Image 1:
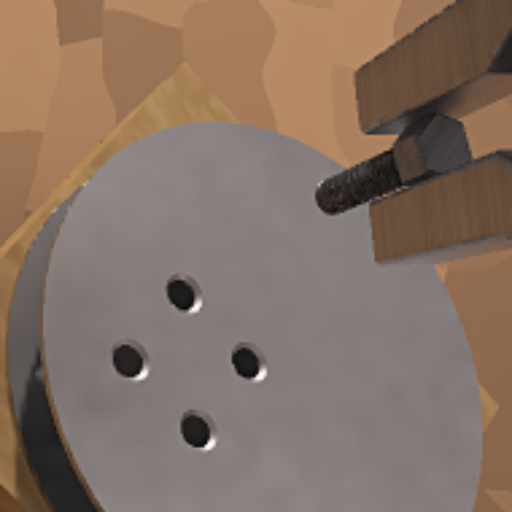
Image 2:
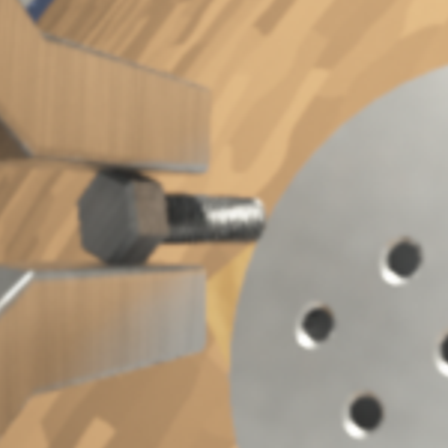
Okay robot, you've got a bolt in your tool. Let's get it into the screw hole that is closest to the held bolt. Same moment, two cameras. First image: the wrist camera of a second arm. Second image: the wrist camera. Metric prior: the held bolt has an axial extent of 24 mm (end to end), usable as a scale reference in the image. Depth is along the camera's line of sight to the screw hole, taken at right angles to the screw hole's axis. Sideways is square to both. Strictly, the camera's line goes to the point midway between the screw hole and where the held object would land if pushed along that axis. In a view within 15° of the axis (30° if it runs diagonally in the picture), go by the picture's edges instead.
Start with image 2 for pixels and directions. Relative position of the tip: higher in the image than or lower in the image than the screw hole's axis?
Lower

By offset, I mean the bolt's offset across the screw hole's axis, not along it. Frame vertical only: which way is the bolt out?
Toward the bottom

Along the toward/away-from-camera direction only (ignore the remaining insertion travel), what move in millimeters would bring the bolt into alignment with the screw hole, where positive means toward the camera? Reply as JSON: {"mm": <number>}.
{"mm": 1.9}

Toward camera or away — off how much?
1.9 mm away from the camera.

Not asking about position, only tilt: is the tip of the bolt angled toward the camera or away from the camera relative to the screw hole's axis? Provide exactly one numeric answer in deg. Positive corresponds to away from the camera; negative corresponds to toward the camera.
-1

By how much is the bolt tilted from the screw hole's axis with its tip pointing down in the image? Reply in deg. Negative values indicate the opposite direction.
-10

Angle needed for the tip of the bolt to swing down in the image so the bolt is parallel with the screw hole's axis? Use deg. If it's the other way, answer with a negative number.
10
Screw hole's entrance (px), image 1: (184, 293)
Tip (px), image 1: (329, 197)
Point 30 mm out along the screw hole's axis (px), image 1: (289, 224)
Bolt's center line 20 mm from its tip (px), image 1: (424, 156)
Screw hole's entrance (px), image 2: (401, 259)
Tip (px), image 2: (249, 220)
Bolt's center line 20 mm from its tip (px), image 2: (131, 217)
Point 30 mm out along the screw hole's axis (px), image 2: (313, 229)
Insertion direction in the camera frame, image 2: [0.55, 0.19, 0.81]
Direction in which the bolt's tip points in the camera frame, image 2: [0.62, 0.02, 0.79]
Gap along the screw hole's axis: 4.19 cm
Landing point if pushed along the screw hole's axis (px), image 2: (388, 264)
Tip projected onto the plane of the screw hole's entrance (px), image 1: (175, 298)
